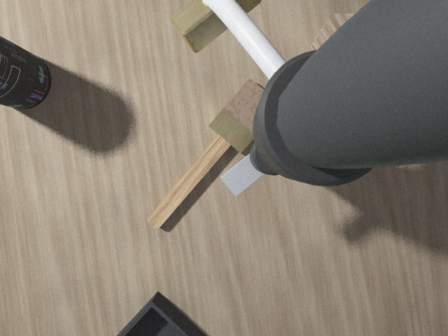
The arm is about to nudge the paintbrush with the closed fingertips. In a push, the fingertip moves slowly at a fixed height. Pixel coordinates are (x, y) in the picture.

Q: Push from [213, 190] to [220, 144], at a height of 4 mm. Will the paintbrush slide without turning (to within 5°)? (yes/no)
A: no
